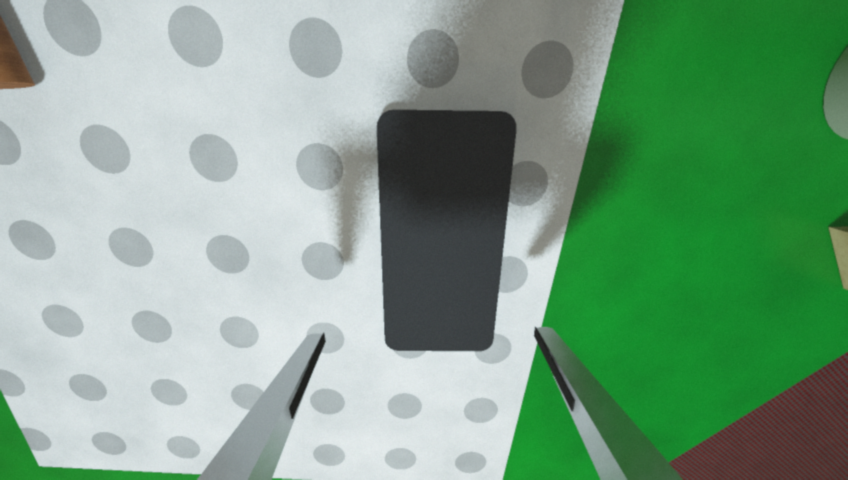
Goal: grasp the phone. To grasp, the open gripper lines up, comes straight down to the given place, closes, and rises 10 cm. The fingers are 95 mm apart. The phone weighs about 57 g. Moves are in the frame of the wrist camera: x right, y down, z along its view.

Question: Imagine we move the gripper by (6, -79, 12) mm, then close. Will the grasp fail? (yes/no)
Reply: no

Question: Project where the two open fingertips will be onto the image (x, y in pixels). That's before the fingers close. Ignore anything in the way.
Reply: (345, 168) and (538, 162)

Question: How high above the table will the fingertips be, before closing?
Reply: 5 mm

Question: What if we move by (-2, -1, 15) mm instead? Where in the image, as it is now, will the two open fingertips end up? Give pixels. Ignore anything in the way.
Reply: (331, 326) and (520, 320)

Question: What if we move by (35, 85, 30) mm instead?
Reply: (406, 475) and (580, 470)
